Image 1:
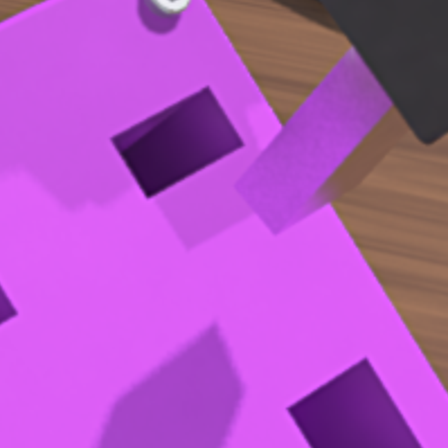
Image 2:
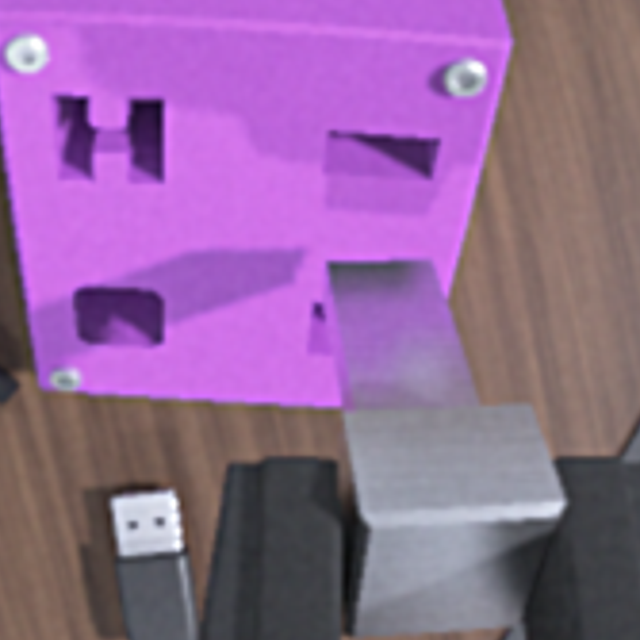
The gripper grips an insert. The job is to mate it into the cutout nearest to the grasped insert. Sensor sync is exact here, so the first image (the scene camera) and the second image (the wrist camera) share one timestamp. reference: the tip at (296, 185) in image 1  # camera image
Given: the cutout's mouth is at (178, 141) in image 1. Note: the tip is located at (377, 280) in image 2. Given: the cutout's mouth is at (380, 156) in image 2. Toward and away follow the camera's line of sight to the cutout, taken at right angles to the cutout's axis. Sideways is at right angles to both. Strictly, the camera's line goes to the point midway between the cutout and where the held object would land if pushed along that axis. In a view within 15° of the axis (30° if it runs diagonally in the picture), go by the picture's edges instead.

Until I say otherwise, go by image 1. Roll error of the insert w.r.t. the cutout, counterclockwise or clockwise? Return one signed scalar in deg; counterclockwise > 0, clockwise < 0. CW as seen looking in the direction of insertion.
1
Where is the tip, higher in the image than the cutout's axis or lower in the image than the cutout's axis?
lower
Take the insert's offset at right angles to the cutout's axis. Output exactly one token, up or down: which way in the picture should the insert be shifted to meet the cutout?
up
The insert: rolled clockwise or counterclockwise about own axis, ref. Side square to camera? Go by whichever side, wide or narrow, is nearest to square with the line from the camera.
clockwise
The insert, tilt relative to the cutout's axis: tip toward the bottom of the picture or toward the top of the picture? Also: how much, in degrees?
down, 10 deg
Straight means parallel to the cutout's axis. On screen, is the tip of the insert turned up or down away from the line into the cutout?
down
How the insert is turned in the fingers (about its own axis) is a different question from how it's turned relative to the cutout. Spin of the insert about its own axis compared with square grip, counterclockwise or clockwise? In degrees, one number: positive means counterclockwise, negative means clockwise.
-2
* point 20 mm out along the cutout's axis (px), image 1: (272, 71)
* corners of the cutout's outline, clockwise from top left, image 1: (109, 138), (208, 85), (245, 145), (147, 200)
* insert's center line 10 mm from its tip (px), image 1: (342, 133)
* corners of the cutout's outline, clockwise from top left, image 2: (327, 130), (441, 138), (432, 181), (321, 173)
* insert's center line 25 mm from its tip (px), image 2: (408, 403)
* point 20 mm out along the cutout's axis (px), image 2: (388, 259)
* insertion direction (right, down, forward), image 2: [0.04, -0.75, 0.66]
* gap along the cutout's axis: 13.1 mm
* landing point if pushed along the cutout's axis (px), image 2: (373, 214)
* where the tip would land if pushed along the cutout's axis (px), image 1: (234, 228)
